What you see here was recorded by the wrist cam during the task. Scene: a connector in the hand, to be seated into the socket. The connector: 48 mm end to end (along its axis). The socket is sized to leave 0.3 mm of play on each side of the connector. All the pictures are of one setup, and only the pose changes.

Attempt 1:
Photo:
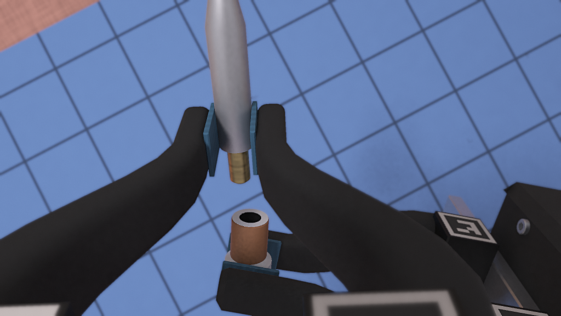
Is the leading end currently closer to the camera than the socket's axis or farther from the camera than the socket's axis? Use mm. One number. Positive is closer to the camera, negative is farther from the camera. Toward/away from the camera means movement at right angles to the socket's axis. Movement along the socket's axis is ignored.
2.1
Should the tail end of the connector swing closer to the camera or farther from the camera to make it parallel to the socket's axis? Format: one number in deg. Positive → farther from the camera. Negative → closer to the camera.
9.3
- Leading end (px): [240, 180]
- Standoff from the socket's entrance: 12.3 mm

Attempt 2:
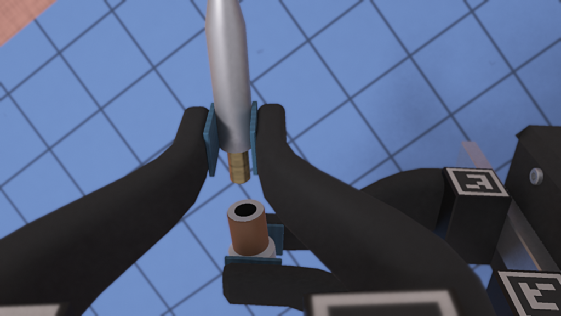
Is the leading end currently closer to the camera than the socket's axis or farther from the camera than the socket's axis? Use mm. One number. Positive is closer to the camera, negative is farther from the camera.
0.2
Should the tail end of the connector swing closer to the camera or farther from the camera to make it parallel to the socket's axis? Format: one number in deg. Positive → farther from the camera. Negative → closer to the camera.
2.1
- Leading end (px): [240, 180]
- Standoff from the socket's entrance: 10.0 mm

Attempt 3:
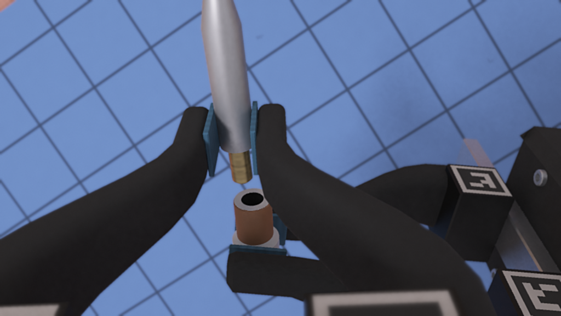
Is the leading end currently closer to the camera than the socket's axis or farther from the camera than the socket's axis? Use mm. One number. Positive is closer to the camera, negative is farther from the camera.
0.5
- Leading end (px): [242, 180]
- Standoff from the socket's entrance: 6.9 mm

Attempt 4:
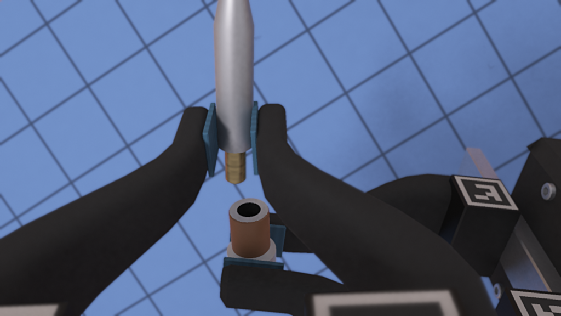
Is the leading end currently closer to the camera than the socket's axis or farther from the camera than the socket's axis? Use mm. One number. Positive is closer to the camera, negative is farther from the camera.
-6.1
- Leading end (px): [235, 180]
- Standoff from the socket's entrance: 5.4 mm

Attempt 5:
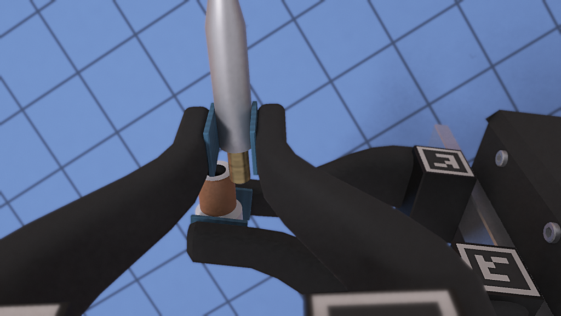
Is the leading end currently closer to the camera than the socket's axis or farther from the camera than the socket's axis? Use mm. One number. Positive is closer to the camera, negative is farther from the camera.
6.8
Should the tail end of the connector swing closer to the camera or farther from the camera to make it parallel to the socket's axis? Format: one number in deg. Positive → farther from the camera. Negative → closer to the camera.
-0.2
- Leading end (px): [240, 180]
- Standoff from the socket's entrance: 0.7 mm

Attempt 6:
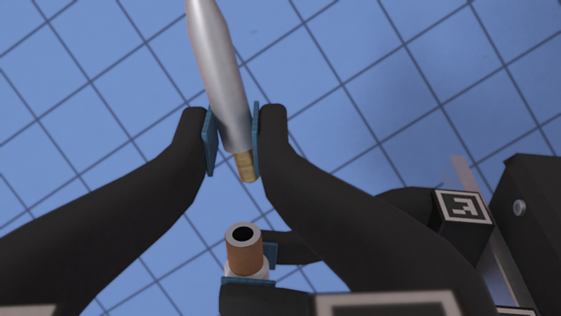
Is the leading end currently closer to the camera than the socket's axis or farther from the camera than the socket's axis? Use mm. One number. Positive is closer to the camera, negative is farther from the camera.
-0.4
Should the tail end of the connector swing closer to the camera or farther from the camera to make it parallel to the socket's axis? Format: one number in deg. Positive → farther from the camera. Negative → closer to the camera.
-4.1
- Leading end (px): [251, 178]
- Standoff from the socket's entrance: 19.1 mm

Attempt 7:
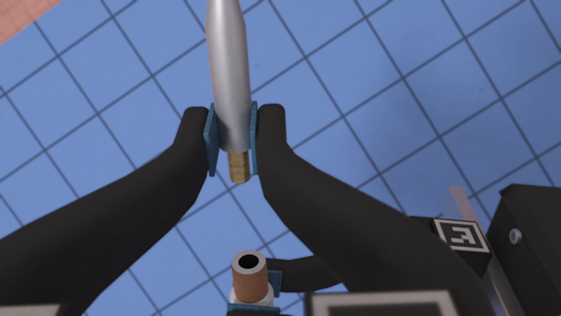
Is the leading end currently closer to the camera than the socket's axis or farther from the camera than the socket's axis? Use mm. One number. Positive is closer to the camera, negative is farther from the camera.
0.0
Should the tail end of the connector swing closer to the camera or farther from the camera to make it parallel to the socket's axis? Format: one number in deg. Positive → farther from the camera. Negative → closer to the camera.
0.0
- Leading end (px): [240, 180]
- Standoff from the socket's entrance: 29.3 mm

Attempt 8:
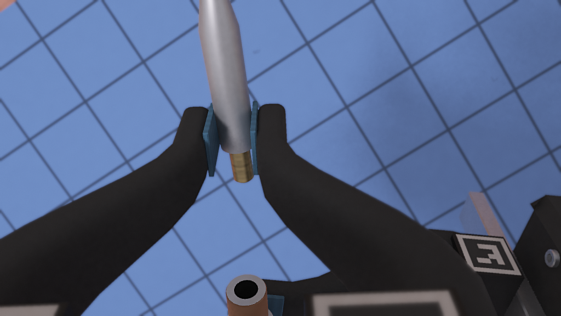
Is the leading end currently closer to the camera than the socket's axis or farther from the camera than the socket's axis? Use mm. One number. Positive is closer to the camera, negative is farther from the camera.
-19.5
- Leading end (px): [244, 178]
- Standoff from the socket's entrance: 20.3 mm
